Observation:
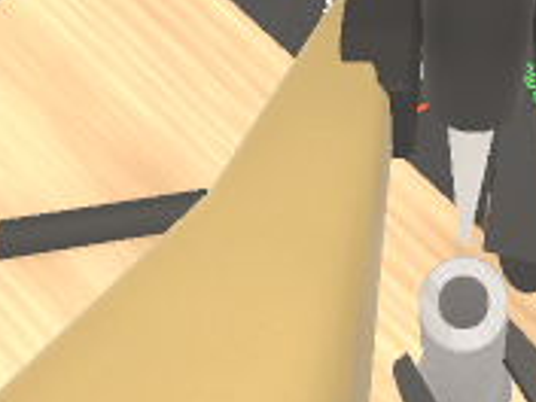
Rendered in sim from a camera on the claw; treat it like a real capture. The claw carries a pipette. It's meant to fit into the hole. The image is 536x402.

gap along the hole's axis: 20.2 mm
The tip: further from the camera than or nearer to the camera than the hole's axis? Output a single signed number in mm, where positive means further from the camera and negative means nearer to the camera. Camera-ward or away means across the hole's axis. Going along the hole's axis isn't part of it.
2.5
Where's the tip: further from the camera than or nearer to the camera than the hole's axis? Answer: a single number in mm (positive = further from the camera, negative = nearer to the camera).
2.5
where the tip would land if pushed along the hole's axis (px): (463, 286)
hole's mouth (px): (463, 301)
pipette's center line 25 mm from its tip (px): (468, 164)
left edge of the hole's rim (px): (437, 301)
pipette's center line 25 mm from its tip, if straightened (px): (465, 171)
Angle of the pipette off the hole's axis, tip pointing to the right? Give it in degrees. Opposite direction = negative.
-1
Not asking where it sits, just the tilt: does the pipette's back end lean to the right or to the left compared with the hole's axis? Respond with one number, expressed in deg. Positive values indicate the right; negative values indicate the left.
1
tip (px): (464, 241)
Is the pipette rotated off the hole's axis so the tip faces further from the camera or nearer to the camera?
nearer
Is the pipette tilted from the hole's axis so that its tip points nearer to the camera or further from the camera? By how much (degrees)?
3° nearer
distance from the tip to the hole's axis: 2.5 mm
